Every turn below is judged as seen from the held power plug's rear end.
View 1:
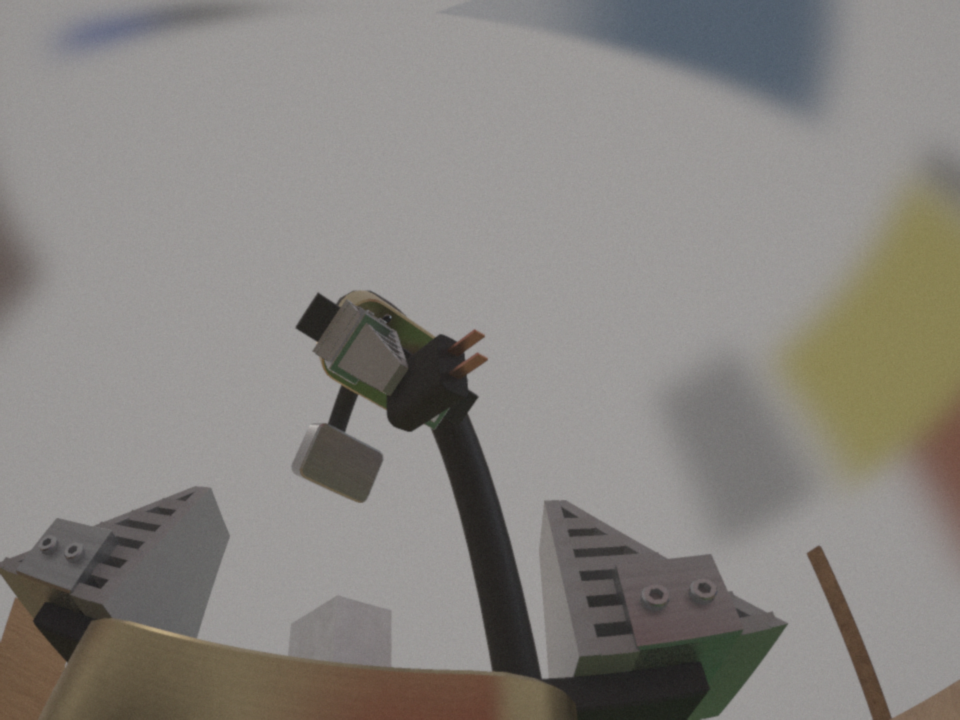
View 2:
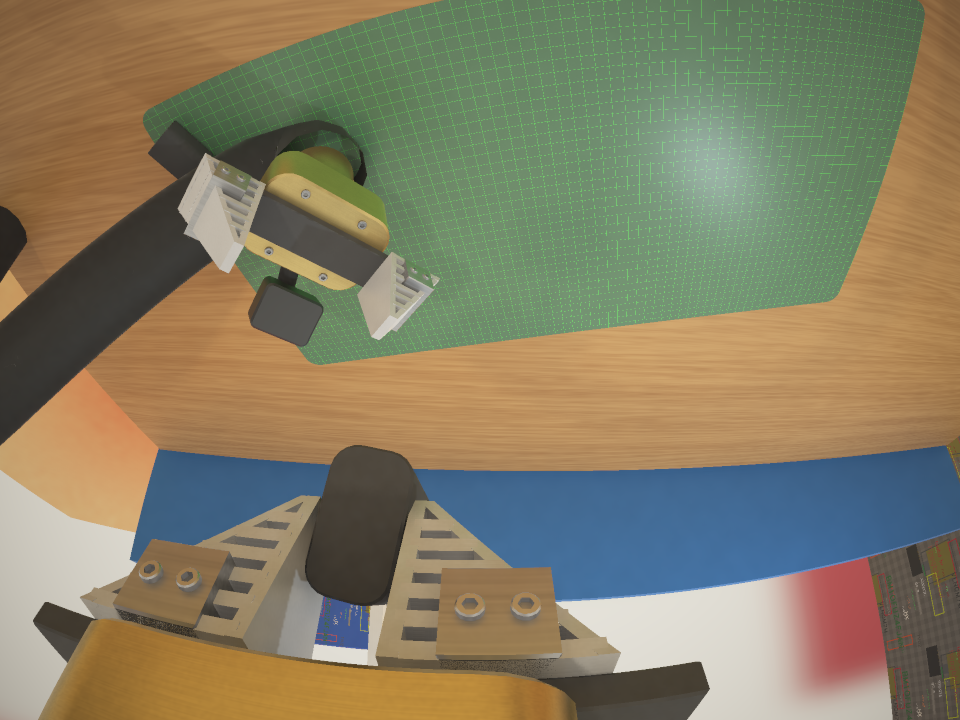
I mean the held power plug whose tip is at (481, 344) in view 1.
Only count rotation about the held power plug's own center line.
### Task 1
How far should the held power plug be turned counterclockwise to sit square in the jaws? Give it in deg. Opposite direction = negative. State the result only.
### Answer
10
